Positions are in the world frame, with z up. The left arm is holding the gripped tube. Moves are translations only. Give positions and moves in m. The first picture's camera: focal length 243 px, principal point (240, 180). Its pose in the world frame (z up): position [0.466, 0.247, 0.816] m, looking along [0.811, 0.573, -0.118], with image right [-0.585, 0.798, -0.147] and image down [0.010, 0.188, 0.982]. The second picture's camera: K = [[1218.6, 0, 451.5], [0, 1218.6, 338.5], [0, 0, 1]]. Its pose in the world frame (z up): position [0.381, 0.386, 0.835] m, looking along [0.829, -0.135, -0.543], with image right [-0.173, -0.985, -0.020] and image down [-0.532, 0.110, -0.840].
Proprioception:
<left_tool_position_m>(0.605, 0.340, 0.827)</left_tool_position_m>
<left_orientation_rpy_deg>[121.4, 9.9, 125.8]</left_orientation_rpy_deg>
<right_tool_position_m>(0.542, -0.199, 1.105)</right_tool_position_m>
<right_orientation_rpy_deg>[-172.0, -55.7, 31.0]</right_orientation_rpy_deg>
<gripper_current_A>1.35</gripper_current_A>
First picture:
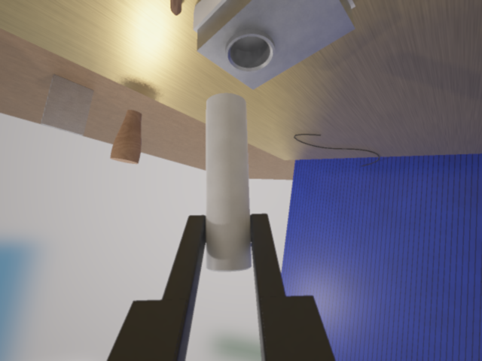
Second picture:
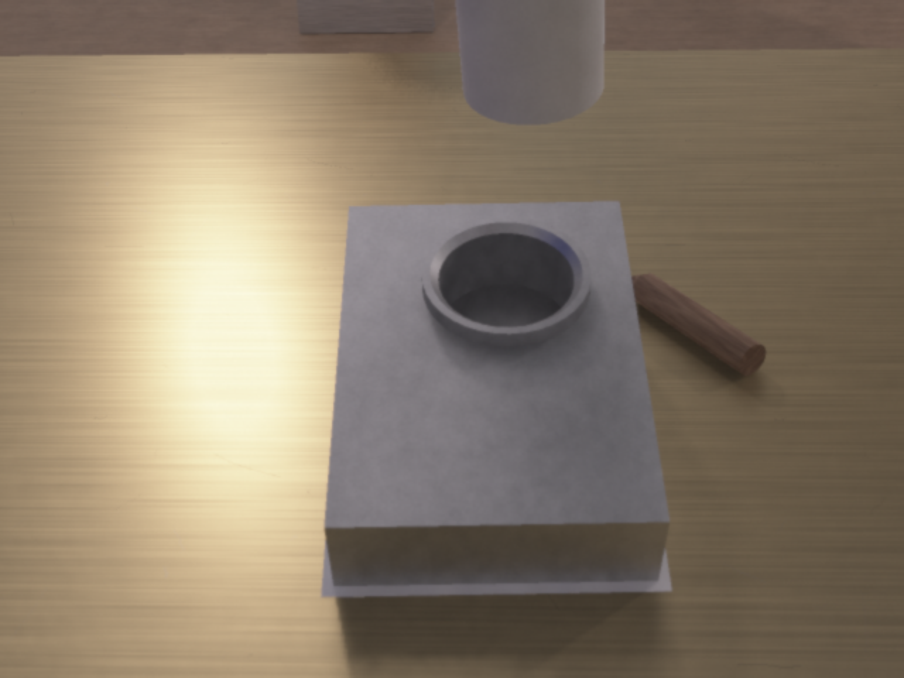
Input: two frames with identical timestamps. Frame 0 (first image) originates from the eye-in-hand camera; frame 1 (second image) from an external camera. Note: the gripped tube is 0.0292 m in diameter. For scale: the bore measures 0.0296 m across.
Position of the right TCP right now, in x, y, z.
(0.542, -0.199, 1.105)
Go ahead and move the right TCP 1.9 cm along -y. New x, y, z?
(0.542, -0.218, 1.105)
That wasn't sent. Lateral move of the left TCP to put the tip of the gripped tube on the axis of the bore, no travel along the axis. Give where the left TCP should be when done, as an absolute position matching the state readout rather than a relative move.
(0.587, 0.349, 0.822)
